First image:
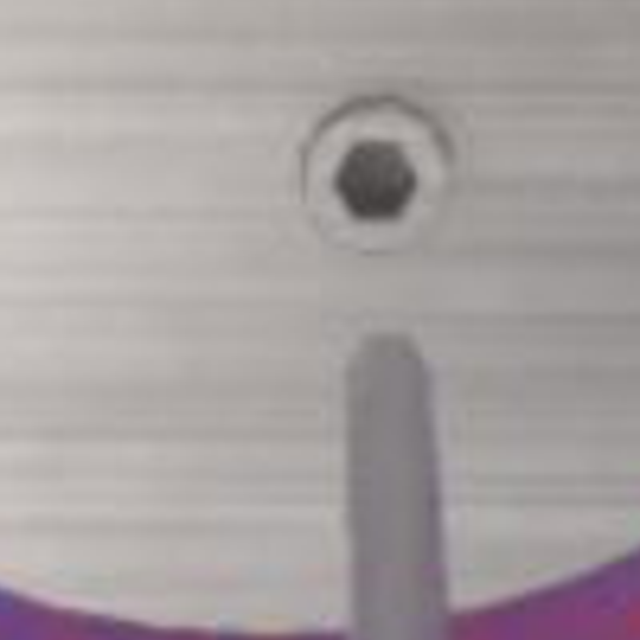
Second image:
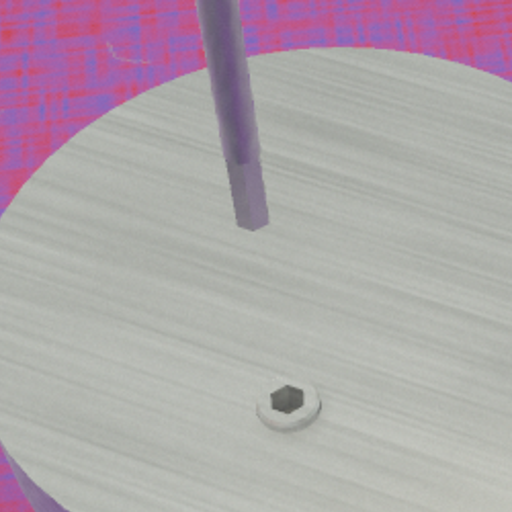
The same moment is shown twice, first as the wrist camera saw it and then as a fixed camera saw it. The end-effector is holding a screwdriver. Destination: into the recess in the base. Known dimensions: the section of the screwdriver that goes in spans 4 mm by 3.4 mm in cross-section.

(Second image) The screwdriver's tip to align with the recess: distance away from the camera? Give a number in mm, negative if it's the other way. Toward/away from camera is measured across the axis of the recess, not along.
0.4
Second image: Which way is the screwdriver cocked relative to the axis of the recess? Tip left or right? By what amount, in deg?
Left, 2°
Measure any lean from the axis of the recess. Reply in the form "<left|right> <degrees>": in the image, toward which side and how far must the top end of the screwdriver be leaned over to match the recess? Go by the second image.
left 2
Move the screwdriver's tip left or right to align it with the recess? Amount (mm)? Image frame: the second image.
Left, 0.6 mm
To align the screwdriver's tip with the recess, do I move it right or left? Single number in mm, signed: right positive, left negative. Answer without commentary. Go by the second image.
-0.6
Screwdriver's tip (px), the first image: (387, 369)
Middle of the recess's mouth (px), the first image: (375, 181)
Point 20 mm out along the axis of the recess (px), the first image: (373, 291)
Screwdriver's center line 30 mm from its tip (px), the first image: (397, 571)
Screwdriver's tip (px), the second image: (253, 220)
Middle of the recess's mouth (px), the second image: (287, 399)
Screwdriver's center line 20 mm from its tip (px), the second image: (229, 75)
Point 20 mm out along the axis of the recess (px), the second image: (264, 294)
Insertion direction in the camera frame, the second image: [-0.01, 0.55, 0.83]
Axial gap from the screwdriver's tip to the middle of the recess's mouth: 32.5 mm
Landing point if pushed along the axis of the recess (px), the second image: (292, 400)
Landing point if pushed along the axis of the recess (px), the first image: (388, 180)
